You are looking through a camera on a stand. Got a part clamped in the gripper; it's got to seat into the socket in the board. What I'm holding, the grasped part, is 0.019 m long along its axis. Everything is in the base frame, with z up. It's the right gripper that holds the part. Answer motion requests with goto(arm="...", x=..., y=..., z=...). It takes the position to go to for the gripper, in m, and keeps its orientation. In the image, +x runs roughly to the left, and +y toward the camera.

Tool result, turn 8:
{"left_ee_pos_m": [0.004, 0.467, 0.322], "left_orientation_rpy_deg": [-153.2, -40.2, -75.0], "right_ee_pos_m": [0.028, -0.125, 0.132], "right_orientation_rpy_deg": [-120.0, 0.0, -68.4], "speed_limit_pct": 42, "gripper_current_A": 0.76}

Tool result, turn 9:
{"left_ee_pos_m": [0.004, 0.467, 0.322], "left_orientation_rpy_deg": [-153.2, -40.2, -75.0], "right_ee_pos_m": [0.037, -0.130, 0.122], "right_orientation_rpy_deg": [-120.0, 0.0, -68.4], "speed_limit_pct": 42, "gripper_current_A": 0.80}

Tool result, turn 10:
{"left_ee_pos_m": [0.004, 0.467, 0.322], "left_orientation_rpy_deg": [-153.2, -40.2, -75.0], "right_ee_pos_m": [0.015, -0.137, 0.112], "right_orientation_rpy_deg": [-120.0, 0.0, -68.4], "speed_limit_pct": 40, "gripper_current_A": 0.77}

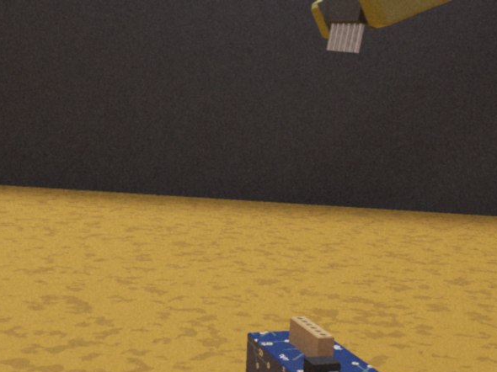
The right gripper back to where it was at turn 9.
goto(arm="right", x=0.037, y=-0.130, z=0.122)
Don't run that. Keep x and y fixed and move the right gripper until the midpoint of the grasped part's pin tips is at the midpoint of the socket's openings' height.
goto(arm="right", x=0.015, y=-0.137, z=0.035)
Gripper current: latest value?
0.77 A
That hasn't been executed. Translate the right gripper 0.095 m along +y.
goto(arm="right", x=0.015, y=-0.042, z=0.112)
